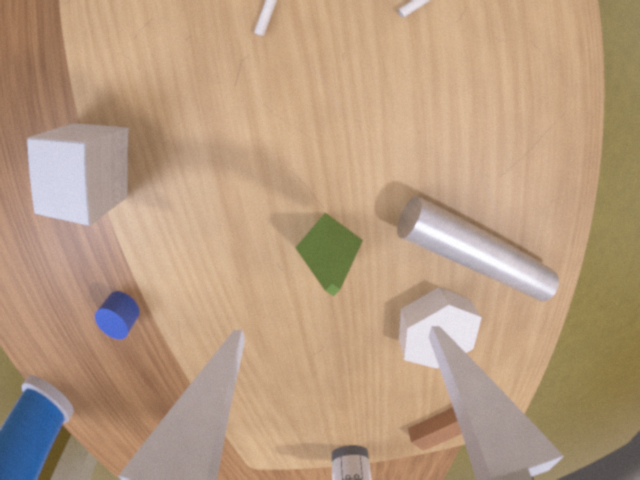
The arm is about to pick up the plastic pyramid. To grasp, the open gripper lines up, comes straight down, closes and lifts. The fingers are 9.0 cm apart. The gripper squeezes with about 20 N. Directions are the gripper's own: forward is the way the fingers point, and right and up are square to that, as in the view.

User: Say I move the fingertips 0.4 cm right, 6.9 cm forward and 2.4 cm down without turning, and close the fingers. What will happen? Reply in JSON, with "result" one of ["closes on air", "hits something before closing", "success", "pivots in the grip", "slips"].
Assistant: {"result": "closes on air"}

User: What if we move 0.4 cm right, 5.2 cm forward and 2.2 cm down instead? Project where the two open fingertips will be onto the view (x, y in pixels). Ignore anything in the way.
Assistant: (267, 305) and (407, 302)

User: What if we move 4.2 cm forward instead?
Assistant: (256, 285) and (410, 283)
